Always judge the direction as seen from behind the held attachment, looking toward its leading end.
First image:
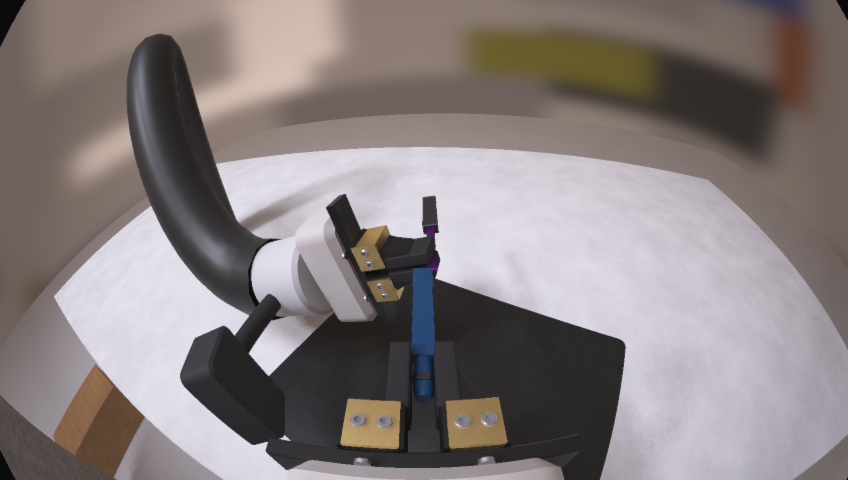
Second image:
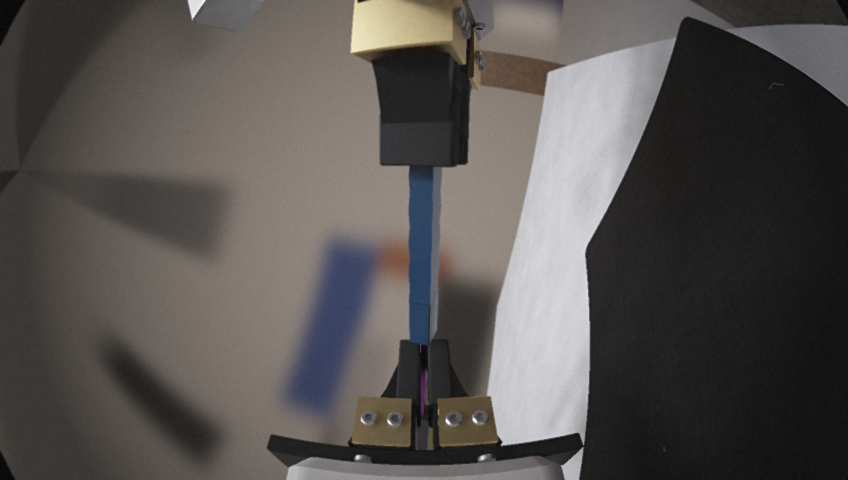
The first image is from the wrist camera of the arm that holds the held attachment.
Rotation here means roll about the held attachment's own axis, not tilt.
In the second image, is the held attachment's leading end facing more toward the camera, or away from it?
Away
